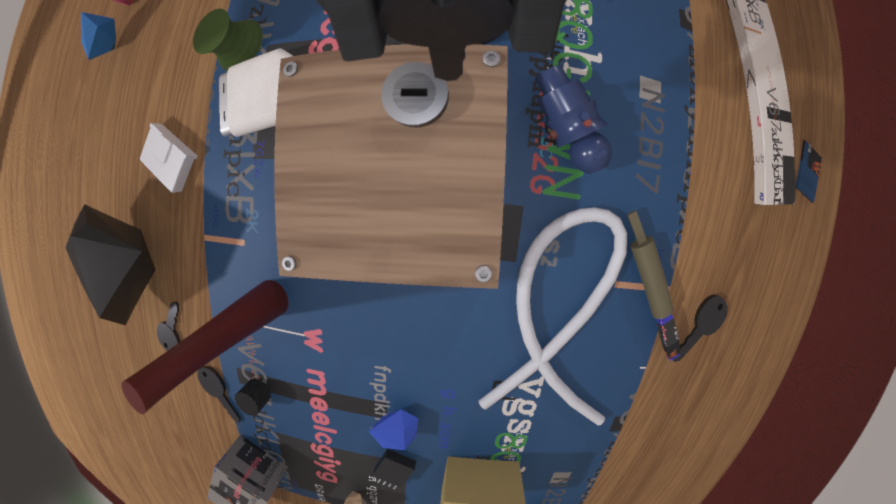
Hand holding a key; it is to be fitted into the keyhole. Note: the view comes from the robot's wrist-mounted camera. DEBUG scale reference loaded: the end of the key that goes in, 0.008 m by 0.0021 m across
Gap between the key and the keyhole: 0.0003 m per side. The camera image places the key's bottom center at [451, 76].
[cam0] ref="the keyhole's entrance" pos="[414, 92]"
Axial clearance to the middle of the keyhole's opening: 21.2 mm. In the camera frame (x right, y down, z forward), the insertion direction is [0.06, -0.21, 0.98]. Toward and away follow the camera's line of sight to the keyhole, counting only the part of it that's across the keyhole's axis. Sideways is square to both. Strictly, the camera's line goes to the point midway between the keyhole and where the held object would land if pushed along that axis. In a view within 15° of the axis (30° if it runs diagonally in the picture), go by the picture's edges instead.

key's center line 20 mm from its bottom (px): [448, 43]
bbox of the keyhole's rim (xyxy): [400, 88, 427, 96]
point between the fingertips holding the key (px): [447, 37]
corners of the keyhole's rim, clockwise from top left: [400, 88], [427, 88], [427, 96], [400, 96]
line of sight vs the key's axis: 21 deg
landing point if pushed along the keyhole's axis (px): [454, 96]
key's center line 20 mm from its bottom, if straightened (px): [446, 48]

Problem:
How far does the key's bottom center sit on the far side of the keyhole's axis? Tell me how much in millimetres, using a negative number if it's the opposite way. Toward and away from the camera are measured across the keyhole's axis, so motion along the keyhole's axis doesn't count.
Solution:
-6.0

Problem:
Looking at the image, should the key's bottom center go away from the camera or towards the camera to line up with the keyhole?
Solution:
away

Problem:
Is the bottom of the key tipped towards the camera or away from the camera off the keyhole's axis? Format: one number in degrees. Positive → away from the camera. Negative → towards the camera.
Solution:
-3

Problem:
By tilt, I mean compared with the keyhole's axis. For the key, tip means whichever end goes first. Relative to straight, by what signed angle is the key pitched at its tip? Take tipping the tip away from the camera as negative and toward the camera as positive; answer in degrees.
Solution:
+3°

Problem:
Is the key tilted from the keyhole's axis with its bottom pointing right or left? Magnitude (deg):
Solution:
2 deg left
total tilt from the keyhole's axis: 4 deg
